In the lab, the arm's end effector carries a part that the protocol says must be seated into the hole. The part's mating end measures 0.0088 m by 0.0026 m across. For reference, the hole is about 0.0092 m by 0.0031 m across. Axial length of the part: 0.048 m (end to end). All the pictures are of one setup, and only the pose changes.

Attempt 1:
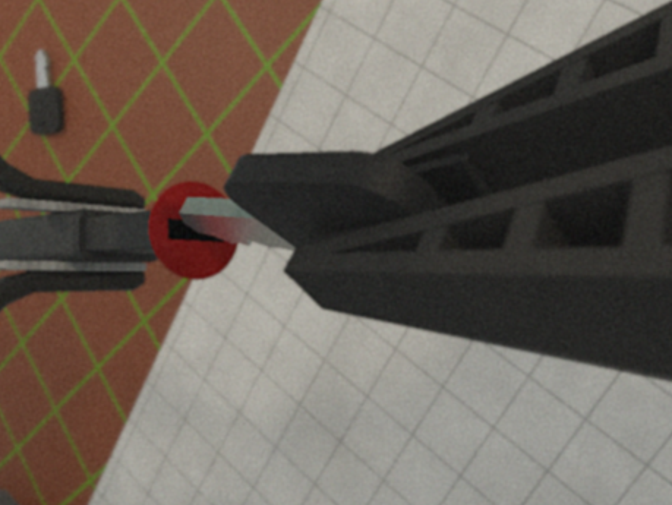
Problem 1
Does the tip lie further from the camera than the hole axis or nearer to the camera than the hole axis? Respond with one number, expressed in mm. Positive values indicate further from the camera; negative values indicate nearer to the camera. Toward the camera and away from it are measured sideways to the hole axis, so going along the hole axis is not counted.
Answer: 0

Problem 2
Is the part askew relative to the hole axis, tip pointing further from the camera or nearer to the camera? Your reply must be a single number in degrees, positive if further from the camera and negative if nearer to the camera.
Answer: +1.1

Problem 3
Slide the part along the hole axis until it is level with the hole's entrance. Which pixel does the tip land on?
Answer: x=194, y=220

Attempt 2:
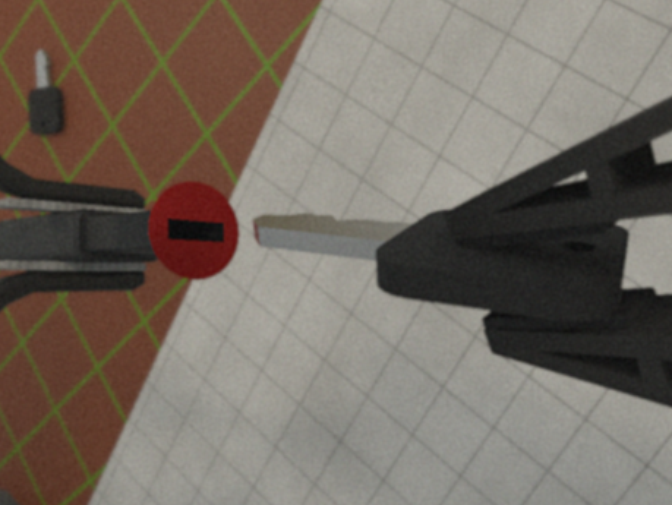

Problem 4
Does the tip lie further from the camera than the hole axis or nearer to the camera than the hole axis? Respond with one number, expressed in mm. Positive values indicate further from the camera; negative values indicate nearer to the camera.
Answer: 0

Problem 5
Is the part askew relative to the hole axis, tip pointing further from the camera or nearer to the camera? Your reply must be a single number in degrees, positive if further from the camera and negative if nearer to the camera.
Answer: -16.9

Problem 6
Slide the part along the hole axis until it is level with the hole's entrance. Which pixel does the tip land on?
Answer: x=196, y=230

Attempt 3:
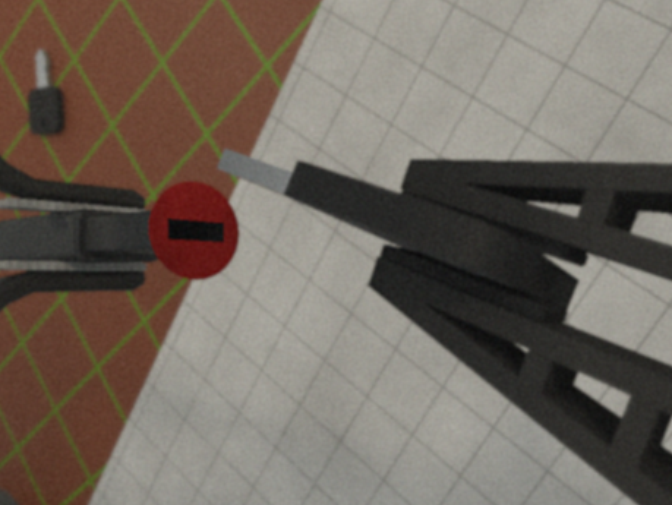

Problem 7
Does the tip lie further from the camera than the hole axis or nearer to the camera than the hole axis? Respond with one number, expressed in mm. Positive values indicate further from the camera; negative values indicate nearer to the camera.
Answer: -1

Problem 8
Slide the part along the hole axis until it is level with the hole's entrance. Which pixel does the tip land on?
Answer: x=182, y=173

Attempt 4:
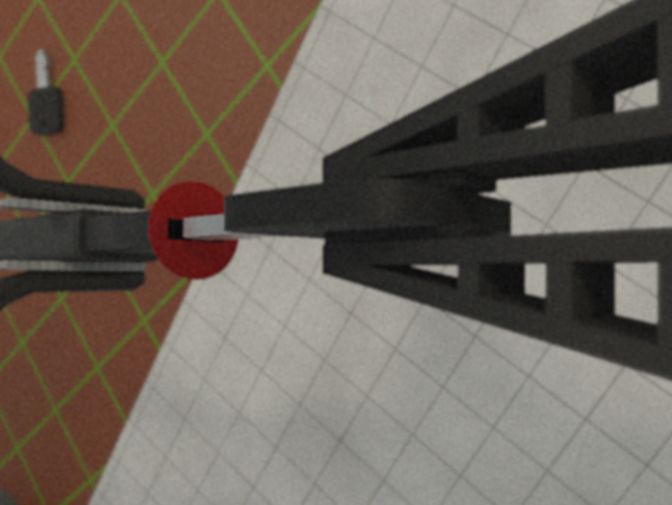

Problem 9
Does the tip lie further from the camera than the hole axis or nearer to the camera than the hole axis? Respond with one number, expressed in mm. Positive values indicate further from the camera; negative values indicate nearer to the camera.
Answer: 0

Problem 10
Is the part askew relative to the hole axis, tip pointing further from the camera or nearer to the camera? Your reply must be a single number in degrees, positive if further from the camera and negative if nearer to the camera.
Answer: 0.0

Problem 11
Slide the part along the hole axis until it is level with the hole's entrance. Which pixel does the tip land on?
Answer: x=196, y=230

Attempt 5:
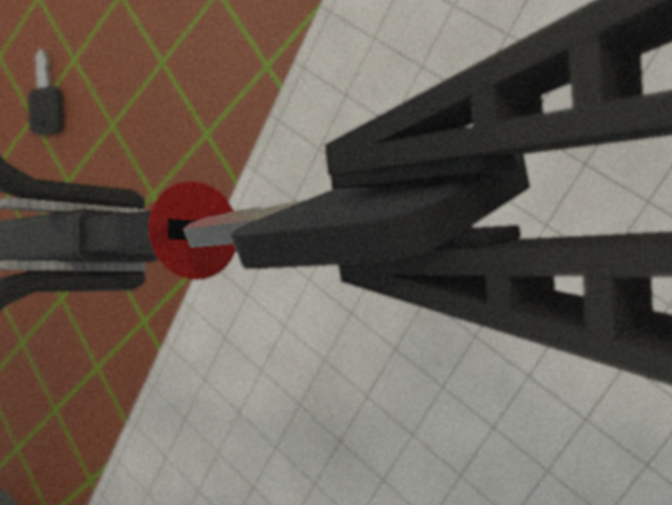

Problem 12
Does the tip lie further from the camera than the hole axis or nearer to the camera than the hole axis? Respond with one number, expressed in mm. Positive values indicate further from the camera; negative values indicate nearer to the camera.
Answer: -2

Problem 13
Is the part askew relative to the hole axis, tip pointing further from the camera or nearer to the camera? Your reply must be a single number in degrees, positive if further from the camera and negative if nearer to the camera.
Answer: -0.3

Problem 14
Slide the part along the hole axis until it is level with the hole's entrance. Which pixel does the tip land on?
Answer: x=184, y=230

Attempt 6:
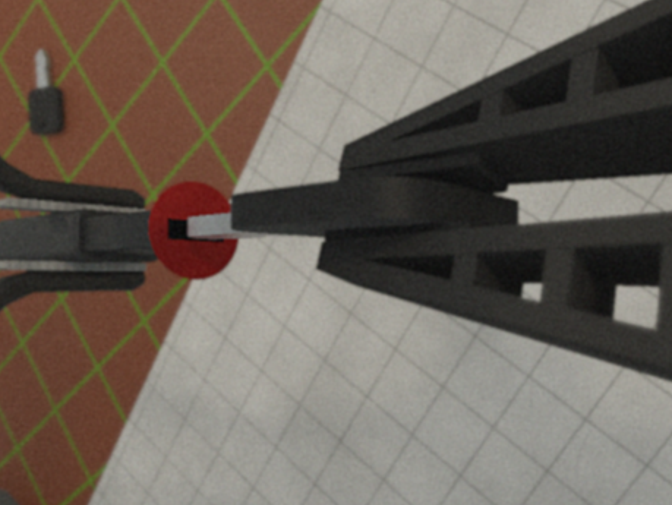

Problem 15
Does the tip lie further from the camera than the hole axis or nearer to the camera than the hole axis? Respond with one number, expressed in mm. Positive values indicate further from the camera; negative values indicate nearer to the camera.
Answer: 0

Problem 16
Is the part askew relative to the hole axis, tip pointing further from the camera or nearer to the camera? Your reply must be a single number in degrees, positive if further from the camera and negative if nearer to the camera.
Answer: -0.4

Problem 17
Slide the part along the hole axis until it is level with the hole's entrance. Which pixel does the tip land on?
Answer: x=197, y=230

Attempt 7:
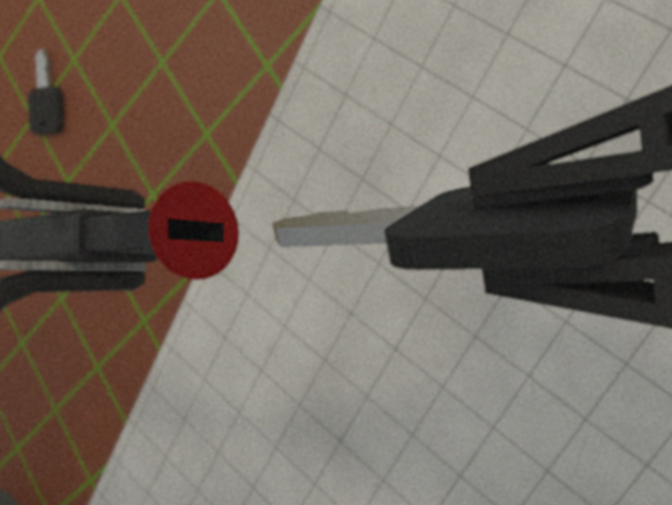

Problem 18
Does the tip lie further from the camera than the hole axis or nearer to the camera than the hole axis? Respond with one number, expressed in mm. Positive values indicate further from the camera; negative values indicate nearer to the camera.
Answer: +4

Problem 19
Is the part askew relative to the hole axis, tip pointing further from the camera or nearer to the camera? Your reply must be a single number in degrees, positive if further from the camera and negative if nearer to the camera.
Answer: -13.1

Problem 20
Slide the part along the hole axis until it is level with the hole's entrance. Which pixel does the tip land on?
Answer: x=219, y=233

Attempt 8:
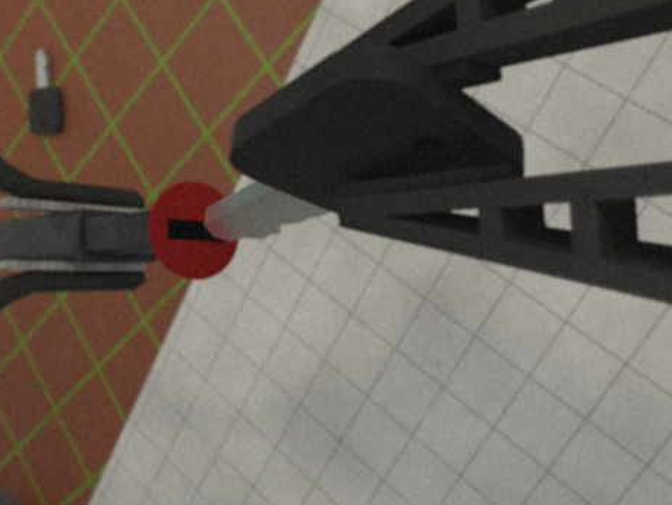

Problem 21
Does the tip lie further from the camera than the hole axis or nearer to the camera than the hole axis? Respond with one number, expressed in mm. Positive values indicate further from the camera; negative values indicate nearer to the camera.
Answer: +2

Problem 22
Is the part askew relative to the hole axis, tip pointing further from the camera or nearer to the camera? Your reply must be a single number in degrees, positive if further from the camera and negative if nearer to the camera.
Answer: +3.5

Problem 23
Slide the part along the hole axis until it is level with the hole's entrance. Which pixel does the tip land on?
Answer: x=210, y=231
